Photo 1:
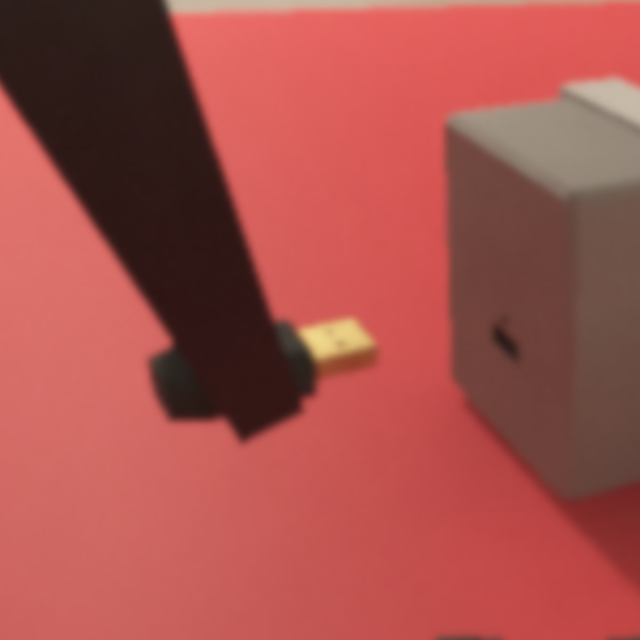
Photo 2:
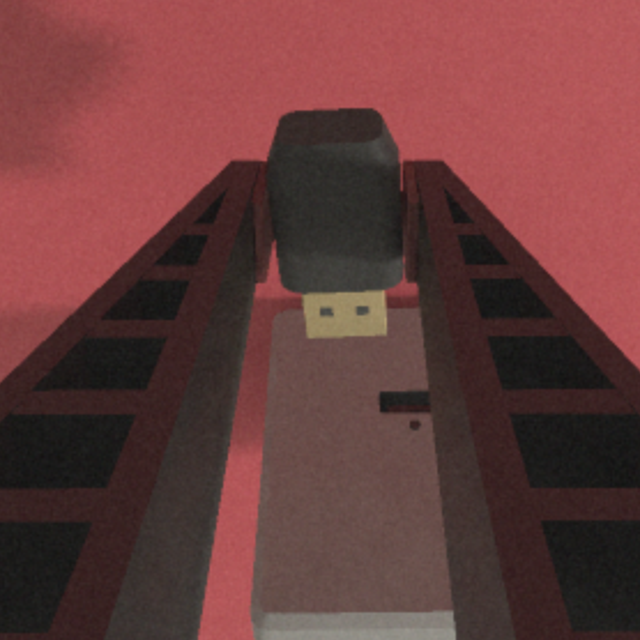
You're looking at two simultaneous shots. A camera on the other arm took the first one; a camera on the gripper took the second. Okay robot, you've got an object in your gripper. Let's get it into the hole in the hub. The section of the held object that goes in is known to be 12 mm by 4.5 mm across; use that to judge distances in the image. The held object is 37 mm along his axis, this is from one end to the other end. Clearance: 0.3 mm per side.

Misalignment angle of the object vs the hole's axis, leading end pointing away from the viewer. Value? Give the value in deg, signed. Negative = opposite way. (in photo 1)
+2
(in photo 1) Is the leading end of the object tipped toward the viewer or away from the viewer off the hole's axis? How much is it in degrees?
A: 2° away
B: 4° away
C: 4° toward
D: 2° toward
A
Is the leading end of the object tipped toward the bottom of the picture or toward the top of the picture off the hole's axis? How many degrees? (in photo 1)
up, 1°
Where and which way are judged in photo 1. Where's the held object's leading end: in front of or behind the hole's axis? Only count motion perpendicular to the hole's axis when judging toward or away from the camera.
in front
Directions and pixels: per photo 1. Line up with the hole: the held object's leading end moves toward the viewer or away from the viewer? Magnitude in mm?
away, 16.2 mm
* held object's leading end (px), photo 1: [365, 342]
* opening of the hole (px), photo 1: [505, 342]
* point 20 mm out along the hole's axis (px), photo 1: [415, 361]
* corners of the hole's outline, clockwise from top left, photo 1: [492, 319], [518, 343], [518, 365], [492, 341]
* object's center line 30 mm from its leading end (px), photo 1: [201, 379]
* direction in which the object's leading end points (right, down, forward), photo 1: [0.87, -0.21, 0.45]
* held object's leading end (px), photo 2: [346, 326]
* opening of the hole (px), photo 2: [413, 401]
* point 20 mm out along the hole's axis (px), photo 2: [416, 326]
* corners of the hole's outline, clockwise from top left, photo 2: [378, 391], [446, 390], [448, 412], [379, 413]
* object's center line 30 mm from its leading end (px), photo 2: [333, 171]
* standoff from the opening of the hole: 34.0 mm
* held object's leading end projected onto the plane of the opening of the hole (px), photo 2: [350, 461]
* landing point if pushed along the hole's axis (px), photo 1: [530, 308]
